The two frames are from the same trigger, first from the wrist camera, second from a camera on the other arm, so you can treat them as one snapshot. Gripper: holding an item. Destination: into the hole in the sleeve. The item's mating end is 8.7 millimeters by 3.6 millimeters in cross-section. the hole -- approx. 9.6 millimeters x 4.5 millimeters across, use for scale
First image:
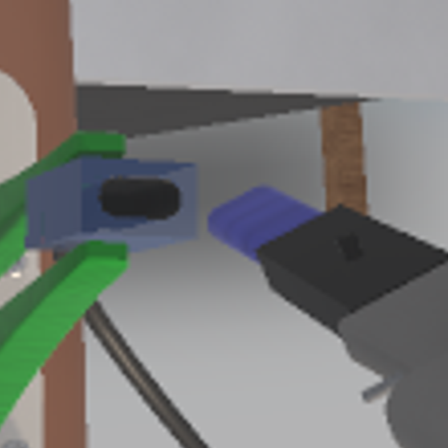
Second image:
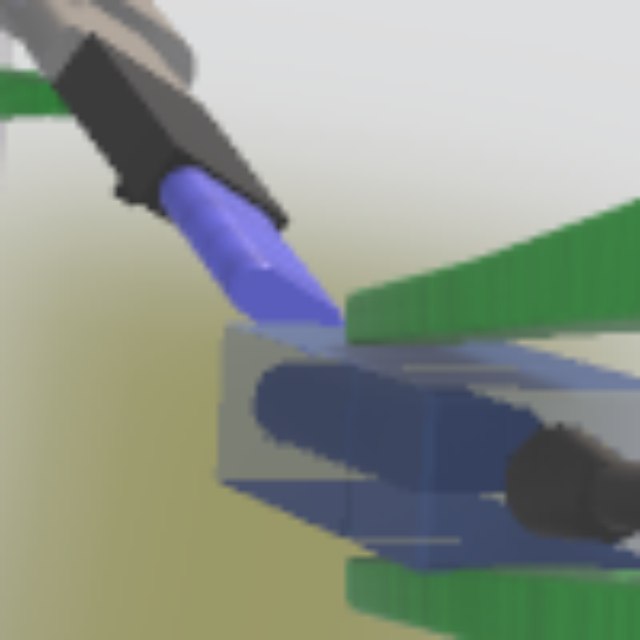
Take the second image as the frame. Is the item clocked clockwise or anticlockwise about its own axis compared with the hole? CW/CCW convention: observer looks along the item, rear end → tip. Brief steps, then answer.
Across its tip, its midline runs from [273, 332] to [305, 289]
Matched to the hole, that would run from [285, 335] to [293, 286]
So it's rolled about 30° anticlockwise
=> anticlockwise
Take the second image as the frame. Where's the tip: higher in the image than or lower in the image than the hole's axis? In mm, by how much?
higher, 4.3 mm
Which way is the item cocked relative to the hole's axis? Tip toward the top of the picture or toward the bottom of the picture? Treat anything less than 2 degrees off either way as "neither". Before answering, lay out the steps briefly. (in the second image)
Tip at [289, 310]
50 mm back along its center line: [103, 62]
If it were straight, that would be at [53, 241]
The difference has a component of 184.2 px toward the top of the picture
At about 13.0 px/mm, that's 184.2 / 13.0 = 14.2 mm
Its rear end leans asin(14.2 / 50) = 16° that way, so its tip points toward the bottom of the picture
=> down
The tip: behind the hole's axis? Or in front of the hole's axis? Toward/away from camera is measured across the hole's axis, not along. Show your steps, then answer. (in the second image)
The second image: tip at [289, 310], hole at [335, 402]
The first image: tip at [241, 211], hole at [140, 197]
Let g be the gap along the axis, d the offset away from the second image's camera, and s the offset downward in the second image
s ≈ -4.3 mm
In the second image it looks 4.7 mm out along the axis: 0.4 g - 0.92 d - 0.03 s = 4.7
In the first image it looks 9.9 mm out along the axis: 0.29 g + 0.95 d + 0.06 s = 9.9
Solving: g = 21.2 mm, d = 4.2 mm
=> behind
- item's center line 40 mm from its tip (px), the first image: [401, 300]
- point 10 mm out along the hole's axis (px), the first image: [165, 189]
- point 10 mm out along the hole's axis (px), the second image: [271, 380]
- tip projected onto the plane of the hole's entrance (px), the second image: [423, 350]
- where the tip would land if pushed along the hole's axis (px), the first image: [183, 225]
